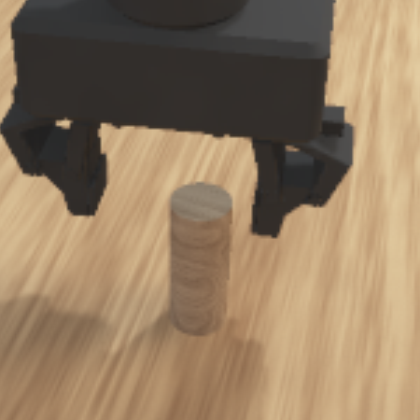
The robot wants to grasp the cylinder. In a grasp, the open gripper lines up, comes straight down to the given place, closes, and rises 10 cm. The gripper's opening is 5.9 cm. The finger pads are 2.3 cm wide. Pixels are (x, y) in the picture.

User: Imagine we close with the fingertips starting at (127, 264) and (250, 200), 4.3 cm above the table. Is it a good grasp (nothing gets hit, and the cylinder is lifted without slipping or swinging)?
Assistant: Yes.
